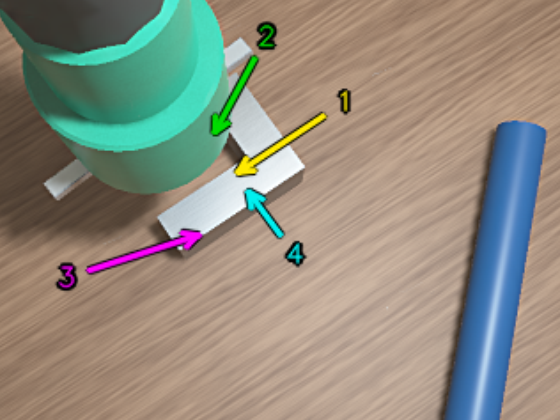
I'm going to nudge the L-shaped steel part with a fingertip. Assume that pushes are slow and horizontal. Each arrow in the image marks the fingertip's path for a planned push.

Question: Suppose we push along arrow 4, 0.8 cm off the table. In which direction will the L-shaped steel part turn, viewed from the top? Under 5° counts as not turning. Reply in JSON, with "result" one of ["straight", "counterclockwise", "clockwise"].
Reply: {"result": "straight"}
